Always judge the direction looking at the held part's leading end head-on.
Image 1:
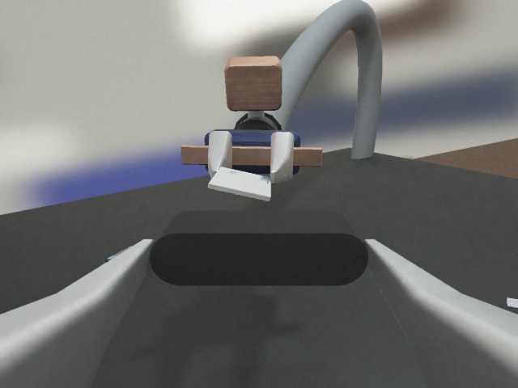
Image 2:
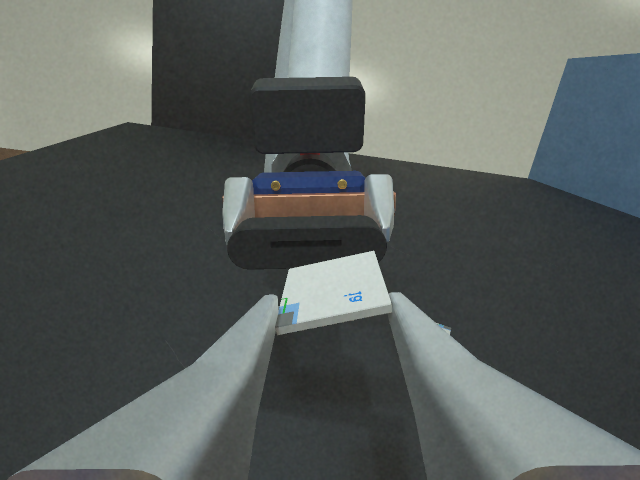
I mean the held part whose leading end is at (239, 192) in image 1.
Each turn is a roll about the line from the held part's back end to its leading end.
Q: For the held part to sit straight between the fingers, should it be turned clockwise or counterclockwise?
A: counterclockwise
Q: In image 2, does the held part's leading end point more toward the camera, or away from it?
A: away
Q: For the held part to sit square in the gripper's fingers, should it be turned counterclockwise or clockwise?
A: counterclockwise
